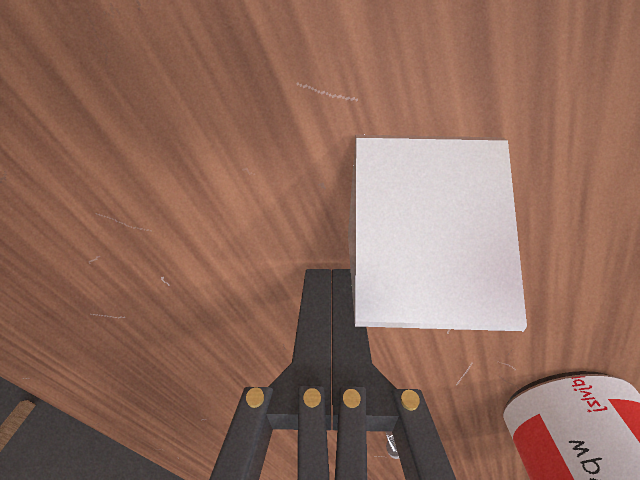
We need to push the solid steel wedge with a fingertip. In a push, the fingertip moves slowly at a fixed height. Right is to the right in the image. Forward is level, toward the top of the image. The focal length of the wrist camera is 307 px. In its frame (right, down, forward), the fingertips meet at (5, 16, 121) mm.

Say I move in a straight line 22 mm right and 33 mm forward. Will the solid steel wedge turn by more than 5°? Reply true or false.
true

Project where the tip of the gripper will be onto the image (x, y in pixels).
(399, 207)

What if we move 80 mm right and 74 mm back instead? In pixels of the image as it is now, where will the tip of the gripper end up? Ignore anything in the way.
(480, 386)

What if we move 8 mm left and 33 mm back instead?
(312, 333)
